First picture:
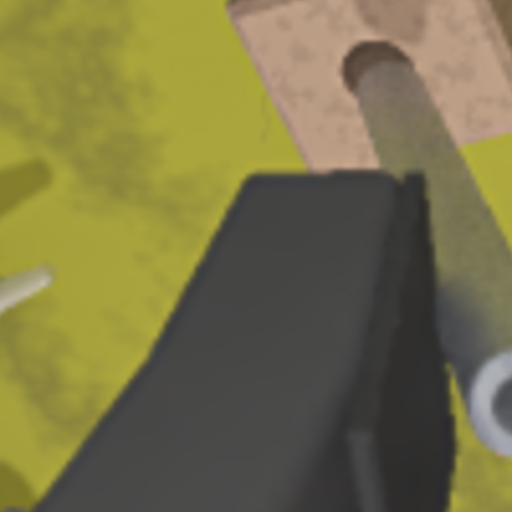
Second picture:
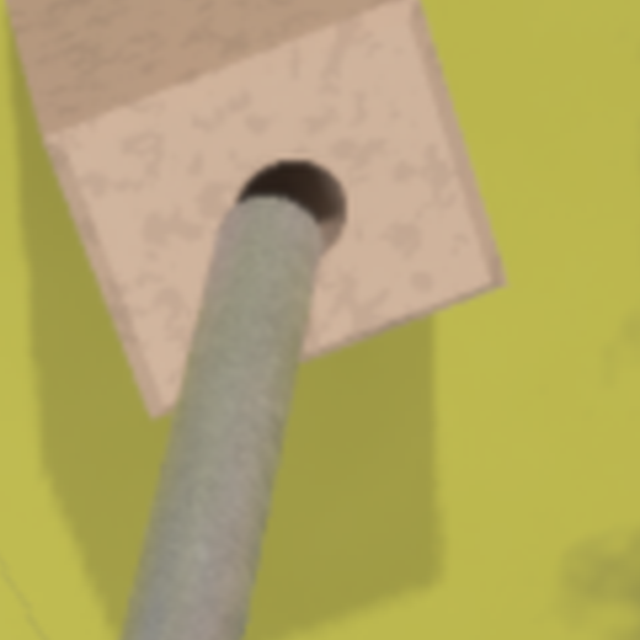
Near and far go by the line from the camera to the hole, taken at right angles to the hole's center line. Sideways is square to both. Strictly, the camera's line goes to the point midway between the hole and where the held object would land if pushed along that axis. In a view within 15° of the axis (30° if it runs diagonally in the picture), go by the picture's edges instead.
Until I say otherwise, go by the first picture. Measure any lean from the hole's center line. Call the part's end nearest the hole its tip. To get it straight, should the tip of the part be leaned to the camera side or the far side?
Lean it 20° to the camera side.
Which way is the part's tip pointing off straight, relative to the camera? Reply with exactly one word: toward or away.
away
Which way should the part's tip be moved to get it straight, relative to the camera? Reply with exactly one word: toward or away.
toward
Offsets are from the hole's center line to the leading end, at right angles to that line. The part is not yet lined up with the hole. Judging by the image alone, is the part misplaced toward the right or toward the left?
Toward the right
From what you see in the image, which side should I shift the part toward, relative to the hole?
The left
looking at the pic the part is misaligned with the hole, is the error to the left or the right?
to the right
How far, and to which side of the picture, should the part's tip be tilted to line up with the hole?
9° to the right
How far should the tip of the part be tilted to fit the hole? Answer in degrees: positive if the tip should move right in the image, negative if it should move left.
+9°
